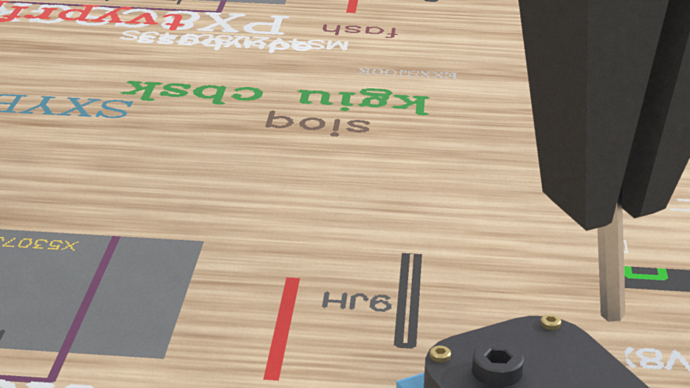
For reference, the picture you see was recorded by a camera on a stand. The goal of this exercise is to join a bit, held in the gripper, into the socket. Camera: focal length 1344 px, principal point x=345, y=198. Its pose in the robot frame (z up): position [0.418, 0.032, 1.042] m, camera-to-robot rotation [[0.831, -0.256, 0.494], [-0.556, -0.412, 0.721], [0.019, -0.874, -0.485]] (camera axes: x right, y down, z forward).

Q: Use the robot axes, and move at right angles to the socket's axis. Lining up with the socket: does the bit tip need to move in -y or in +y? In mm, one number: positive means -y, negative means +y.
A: -12
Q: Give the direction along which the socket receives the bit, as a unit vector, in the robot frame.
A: [0.00, 0.00, -1.00]
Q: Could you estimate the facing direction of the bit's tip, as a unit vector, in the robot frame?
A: [0.15, -0.04, -0.99]
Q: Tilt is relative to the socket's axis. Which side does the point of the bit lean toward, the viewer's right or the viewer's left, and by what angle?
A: The viewer's right, 7.8°
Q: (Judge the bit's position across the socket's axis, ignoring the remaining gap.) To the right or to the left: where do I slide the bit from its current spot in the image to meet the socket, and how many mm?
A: To the left, 23 mm
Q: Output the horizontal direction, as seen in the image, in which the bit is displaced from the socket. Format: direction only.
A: right
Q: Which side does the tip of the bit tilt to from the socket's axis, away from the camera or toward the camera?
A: Away
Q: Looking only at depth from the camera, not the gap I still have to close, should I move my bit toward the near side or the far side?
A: Toward the near side.
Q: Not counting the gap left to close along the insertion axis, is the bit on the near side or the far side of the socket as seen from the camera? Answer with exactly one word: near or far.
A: far
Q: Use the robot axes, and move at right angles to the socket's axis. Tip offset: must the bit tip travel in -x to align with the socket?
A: Yes
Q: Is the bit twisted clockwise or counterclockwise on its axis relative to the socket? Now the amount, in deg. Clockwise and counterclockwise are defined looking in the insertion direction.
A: 0.0°
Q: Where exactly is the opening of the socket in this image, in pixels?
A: x=498, y=355
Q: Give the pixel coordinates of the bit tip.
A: x=613, y=315
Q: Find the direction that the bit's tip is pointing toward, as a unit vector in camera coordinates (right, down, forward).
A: [0.13, 0.84, 0.53]
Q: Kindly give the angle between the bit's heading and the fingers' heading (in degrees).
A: 10.2°
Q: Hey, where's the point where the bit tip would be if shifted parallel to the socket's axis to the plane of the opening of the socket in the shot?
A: x=607, y=352
